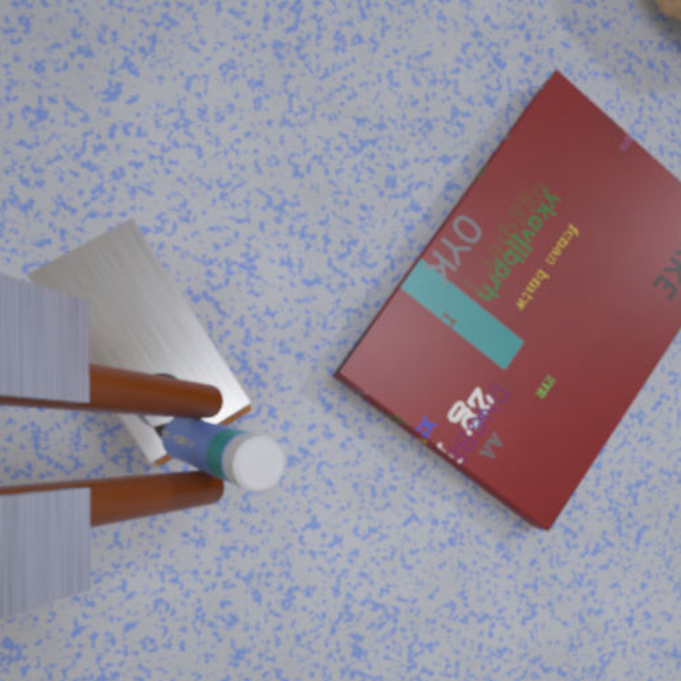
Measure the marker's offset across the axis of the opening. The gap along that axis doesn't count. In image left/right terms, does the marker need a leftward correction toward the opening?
No
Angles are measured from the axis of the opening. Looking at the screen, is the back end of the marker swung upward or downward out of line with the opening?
downward
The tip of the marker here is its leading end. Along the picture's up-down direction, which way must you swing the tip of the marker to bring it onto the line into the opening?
Downward
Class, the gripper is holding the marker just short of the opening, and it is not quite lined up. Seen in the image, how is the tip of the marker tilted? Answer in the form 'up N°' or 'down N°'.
up 7°
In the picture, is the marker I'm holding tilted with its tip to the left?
Yes
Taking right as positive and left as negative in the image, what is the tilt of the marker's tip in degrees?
-23°
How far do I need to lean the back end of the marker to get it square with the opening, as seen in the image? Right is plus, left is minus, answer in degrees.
-23°
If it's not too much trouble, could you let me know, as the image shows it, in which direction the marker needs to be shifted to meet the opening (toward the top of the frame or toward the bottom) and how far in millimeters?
Toward the top of the frame, 9.7 mm
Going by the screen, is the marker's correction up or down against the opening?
The correction is up on the screen.
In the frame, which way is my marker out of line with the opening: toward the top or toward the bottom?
bottom
